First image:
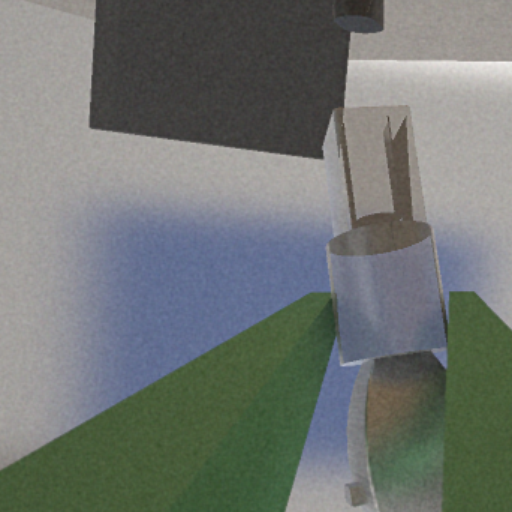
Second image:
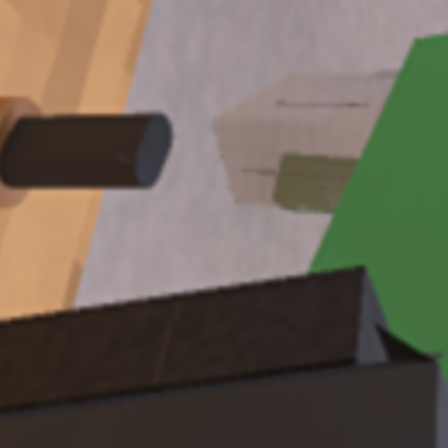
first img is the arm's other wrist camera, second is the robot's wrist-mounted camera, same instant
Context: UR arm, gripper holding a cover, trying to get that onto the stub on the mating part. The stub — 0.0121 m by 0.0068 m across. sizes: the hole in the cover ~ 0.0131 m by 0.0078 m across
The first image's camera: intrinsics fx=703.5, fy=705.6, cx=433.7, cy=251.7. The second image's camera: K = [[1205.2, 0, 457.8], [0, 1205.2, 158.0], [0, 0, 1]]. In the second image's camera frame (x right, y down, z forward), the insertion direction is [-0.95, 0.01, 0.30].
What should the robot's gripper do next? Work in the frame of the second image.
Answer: Swing the cover's tail end 3° toward the top of the picture and 16° further from the camera, pivoting on its leading end. Twist it 27° anticlockwise, as seen from its tail end. Move the cover 1.7 mm toward the bottom of the picture and 1.4 mm nearer to the camera. Then slide it straight on.
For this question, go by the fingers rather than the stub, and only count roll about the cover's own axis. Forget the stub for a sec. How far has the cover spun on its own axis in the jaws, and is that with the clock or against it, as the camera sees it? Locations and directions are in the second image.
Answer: 16 degrees with the clock
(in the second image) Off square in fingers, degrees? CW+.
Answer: +16°
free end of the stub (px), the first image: (359, 25)
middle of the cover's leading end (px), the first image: (363, 126)
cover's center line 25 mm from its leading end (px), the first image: (383, 268)
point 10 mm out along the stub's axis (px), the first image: (360, 85)
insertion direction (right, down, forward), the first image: [0.00, -1.00, -0.07]
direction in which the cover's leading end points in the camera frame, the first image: [-0.15, -0.97, 0.18]
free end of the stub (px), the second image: (154, 150)
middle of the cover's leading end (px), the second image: (264, 137)
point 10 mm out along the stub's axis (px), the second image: (217, 149)
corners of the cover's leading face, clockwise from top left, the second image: (208, 119), (294, 71), (315, 152), (234, 206)
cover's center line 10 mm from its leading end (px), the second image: (319, 139)
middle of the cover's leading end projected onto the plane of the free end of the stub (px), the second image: (160, 138)
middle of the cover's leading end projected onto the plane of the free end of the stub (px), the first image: (362, 28)
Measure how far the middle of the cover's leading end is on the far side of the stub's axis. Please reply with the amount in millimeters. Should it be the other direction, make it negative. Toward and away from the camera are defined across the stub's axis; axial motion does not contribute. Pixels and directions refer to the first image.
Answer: 2.1
